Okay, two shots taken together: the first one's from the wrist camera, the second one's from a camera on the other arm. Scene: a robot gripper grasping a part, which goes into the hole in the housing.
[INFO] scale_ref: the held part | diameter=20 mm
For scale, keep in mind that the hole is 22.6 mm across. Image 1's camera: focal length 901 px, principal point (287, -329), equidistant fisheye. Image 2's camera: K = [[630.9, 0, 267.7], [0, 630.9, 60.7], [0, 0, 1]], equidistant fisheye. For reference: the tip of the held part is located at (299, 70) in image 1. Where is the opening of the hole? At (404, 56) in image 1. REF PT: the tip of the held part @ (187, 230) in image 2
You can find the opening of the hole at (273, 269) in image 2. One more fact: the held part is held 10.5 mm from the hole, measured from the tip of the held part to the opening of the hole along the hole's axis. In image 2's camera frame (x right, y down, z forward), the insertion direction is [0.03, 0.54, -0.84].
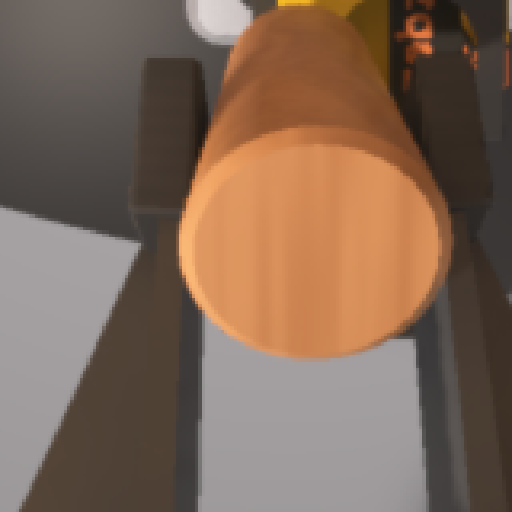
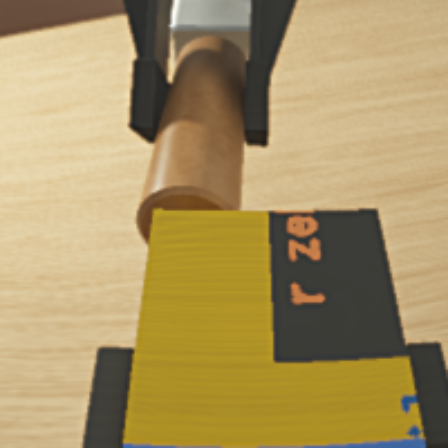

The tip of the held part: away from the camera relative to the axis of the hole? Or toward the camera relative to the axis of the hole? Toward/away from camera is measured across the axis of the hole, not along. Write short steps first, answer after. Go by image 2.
Image 2: tip at (187, 230), hole at (273, 269)
Image 1: tip at (299, 70), hole at (404, 56)
Let g be the gap along the axis, d the offset away from image 2's camera, and s the offset to the right in image 2
s ≈ -15.9 mm
In image 2 it looks 7.9 mm out along the axis: 0.78 g - 0.62 d - 0.06 s = 7.9
In image 1 it looks -3.0 mm out along the axis: 0.31 g - 0.91 d + 0.28 s = -3.0
Solving: g = 10.5 mm, d = 2.0 mm
Final answer: Away
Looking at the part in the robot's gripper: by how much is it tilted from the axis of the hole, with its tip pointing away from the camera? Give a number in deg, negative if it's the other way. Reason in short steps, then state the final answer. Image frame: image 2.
Tip at (187, 230)
50 mm back along its center line: (208, 95)
If it were straight, that would be at (201, 80)
The difference has a component of 14.8 px away from the camera
At about 3.24 px/mm, that's 14.8 / 3.24 = 4.6 mm
Its back end leans asin(4.6 / 50) = 5° that way, so its tip points toward the camera
Final answer: -5
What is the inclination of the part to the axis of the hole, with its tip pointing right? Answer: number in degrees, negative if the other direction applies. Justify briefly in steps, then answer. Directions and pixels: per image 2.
Tip at (187, 230)
50 mm back along its center line: (208, 95)
If it were straight, that would be at (201, 80)
The difference has a component of 6.3 px right
At about 3.96 px/mm, that's 6.3 / 3.96 = 1.6 mm
Its back end leans asin(1.6 / 50) = 2° that way, so its tip points left
Final answer: -2
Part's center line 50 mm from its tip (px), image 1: (310, 186)
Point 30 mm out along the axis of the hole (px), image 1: (429, 124)
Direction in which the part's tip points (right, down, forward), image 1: [-0.01, 0.23, 0.97]
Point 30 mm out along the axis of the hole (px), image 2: (268, 157)
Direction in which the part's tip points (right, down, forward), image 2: [0.00, 0.46, -0.89]
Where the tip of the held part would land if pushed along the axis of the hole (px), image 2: (183, 273)
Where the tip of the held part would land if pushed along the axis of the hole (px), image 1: (300, 50)
